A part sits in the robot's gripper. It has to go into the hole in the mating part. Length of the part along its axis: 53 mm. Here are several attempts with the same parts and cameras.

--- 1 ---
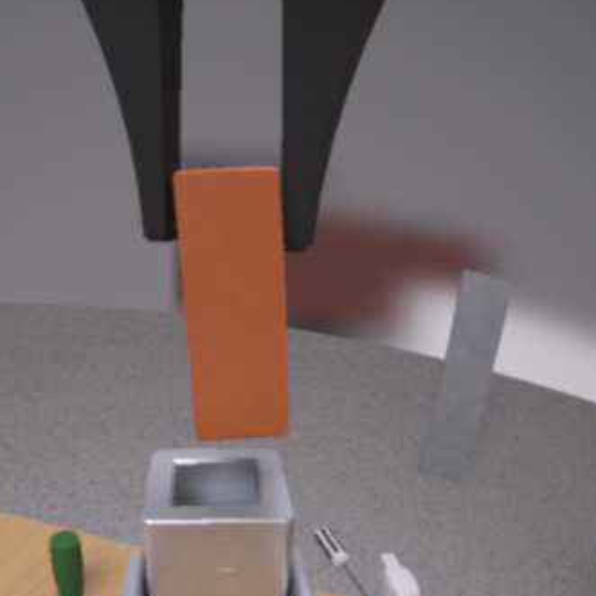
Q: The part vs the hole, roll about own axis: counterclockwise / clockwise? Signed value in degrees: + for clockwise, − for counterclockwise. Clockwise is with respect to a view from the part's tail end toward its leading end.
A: 0
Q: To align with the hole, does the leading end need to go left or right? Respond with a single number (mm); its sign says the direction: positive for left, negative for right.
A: +5
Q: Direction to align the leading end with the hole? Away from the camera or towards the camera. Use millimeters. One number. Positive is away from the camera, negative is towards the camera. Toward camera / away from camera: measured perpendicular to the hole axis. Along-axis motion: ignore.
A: -3
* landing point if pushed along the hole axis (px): [238, 474]

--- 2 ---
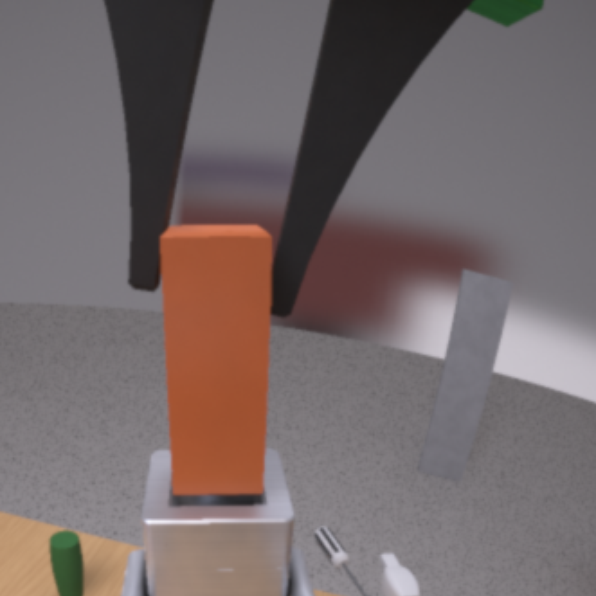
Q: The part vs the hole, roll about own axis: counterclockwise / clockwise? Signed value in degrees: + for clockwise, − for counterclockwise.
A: 0
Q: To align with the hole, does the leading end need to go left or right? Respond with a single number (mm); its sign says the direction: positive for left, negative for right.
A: 0
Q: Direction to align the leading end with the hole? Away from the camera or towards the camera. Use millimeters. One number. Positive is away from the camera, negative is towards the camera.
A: 0
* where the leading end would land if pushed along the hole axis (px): [217, 480]

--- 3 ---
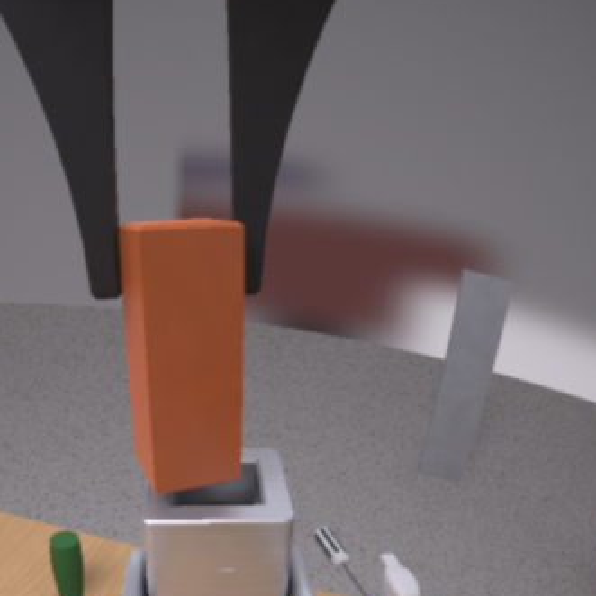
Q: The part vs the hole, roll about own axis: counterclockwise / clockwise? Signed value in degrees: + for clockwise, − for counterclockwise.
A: -19
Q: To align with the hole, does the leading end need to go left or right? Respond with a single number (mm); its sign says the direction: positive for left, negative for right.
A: -7
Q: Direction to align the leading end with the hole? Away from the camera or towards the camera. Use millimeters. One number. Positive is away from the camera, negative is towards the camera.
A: -1
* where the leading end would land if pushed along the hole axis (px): [186, 479]

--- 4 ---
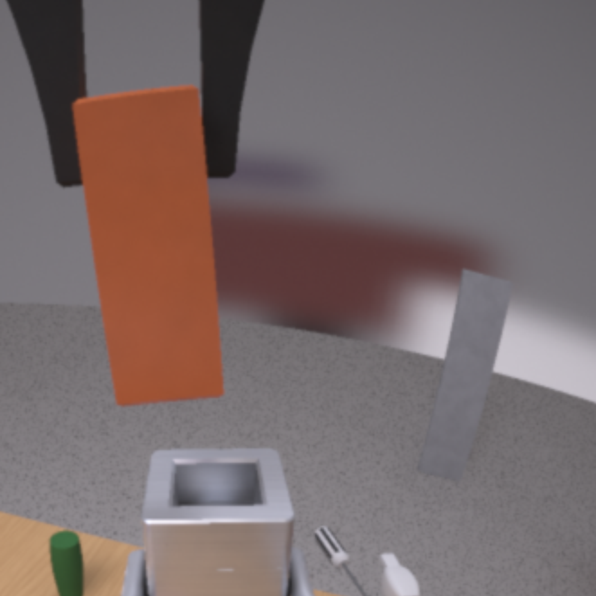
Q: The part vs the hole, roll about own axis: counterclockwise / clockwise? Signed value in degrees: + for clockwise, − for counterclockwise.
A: -2
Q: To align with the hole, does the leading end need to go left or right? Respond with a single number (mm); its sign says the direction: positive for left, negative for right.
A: -9
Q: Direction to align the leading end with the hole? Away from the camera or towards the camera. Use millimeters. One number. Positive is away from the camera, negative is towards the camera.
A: +7
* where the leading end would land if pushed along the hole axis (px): [176, 498]

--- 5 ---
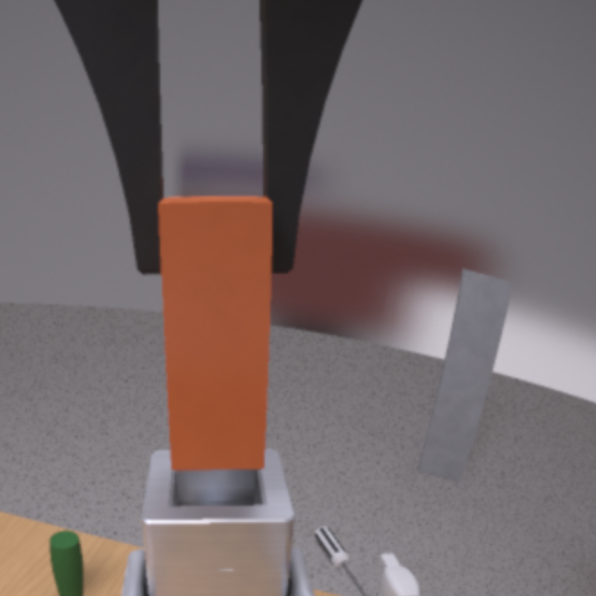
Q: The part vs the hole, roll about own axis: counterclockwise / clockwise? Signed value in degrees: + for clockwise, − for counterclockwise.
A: 0
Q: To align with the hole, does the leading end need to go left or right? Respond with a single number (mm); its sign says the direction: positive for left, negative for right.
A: 0
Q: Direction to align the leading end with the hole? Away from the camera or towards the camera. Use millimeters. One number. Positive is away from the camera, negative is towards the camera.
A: 0
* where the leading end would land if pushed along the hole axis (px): [216, 480]

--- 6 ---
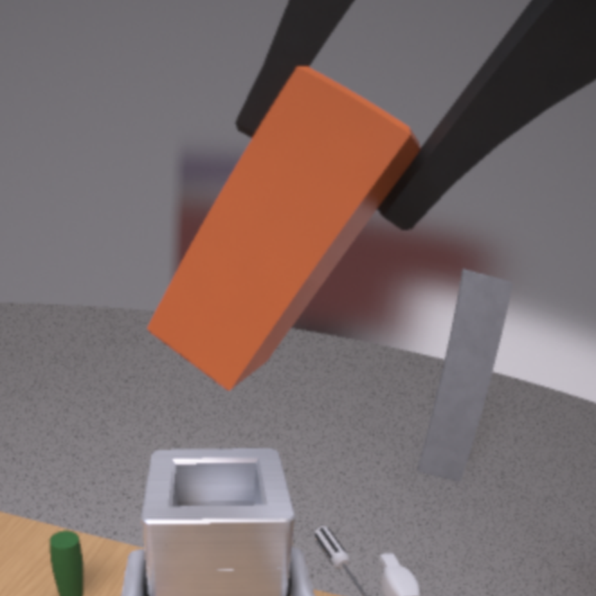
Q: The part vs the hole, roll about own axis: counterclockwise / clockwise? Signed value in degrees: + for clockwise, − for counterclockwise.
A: +26
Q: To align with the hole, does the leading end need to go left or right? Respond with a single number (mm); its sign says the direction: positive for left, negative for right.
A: -1
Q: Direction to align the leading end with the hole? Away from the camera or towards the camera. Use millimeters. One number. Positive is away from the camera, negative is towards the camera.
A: +4
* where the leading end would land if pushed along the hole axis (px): [210, 490]

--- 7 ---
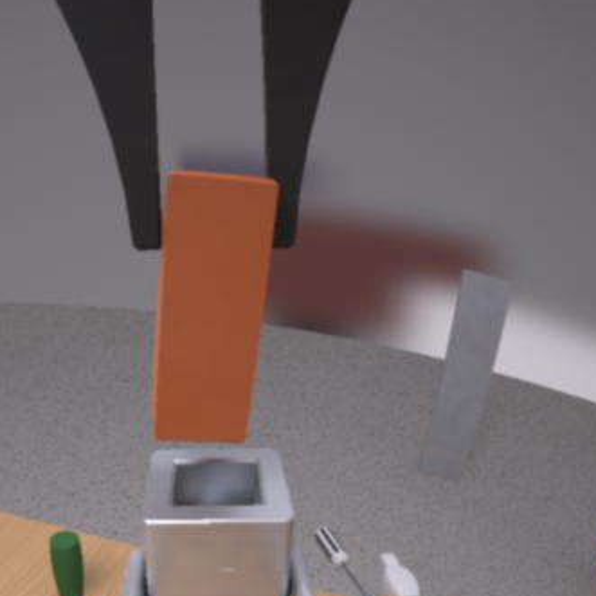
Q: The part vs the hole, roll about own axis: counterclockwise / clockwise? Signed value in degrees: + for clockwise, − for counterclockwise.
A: -6
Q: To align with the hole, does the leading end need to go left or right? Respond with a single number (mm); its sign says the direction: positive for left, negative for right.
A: -4
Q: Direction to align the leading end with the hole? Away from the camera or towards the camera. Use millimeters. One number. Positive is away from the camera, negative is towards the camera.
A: -4
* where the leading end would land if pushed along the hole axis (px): [196, 471]

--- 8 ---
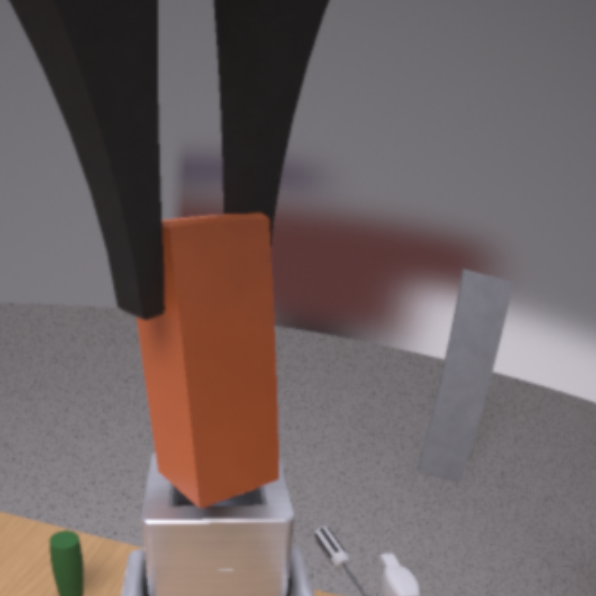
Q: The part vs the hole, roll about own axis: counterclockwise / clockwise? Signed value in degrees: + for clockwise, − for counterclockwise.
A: -29
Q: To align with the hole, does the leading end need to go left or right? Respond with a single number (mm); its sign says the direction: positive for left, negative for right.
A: 0
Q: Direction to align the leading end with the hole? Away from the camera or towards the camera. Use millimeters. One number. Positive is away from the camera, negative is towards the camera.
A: +6
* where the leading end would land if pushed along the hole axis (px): [217, 493]
